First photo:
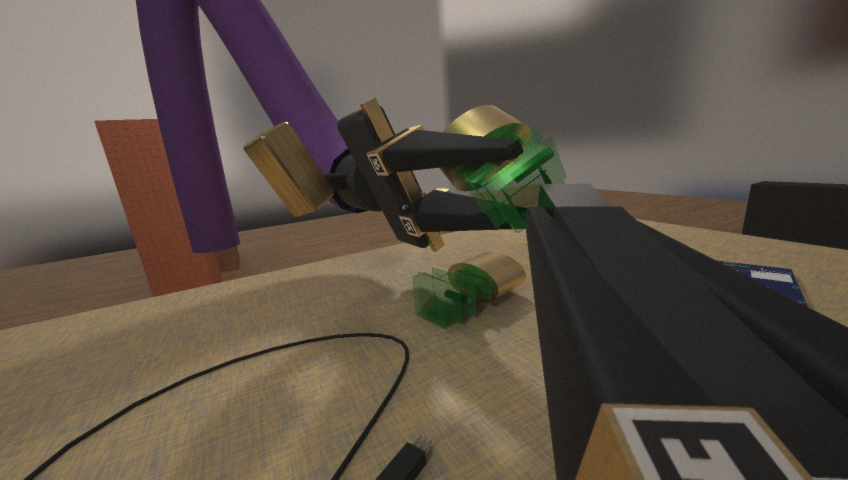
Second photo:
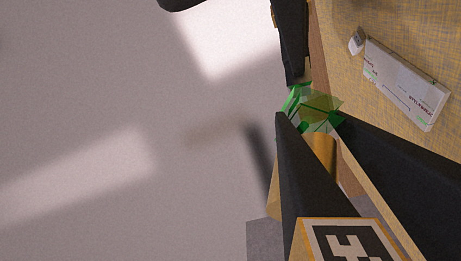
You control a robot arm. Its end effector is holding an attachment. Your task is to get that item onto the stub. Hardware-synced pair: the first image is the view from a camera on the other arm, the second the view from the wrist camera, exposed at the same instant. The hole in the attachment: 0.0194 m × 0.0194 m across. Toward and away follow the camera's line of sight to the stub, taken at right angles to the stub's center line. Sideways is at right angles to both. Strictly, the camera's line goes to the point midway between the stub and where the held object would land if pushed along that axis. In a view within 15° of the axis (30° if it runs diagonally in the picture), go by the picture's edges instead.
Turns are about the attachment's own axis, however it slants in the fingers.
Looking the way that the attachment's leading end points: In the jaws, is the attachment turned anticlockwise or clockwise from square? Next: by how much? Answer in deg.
13° clockwise
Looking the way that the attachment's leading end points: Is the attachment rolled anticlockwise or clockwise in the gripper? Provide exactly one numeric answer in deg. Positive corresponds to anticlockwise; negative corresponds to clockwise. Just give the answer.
-13
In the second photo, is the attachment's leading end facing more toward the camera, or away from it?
Away
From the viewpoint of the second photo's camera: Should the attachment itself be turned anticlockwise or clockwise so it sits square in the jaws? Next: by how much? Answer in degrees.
13° anticlockwise
